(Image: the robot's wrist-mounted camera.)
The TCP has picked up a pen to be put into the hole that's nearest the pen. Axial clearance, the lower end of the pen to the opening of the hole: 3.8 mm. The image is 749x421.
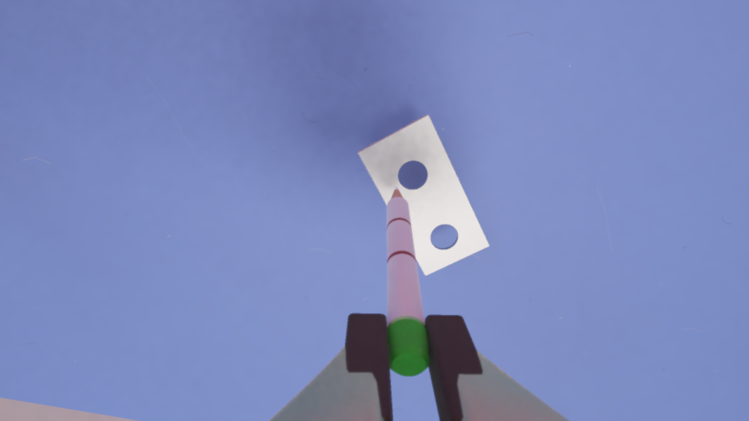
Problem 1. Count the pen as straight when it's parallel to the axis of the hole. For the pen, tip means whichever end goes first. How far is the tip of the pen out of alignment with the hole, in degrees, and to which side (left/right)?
2 degrees, right

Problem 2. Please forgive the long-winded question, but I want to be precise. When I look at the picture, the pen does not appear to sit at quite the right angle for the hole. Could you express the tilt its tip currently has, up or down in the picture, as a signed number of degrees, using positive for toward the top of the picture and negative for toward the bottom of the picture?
+8°

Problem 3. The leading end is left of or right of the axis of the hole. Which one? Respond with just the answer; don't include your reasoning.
Left

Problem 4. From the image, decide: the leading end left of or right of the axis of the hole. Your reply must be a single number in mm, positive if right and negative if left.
-8.1

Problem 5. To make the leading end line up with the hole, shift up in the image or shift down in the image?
Up
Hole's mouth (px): (412, 175)
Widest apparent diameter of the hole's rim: 30 px
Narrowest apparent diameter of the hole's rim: 29 px
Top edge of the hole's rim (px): (413, 160)
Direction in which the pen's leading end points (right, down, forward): [0.03, -0.45, 0.89]
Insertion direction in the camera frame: [-0.01, -0.31, 0.95]
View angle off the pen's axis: 23 deg
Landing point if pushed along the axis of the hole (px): (395, 185)
